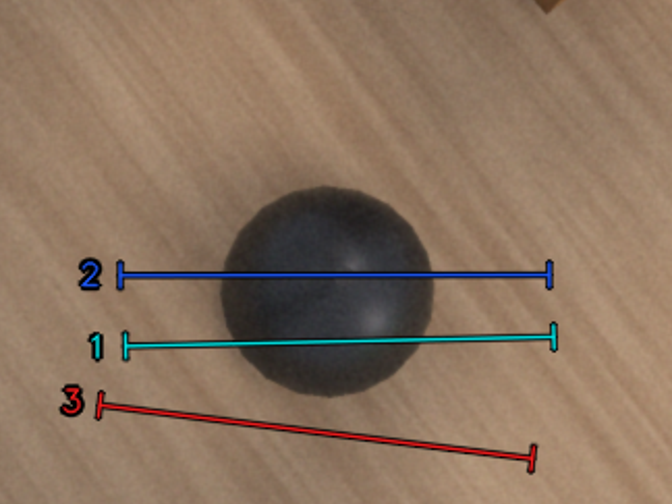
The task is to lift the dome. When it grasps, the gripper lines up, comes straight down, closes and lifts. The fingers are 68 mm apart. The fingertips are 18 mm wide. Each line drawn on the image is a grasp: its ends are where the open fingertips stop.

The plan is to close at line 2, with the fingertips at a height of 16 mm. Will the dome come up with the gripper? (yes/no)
no
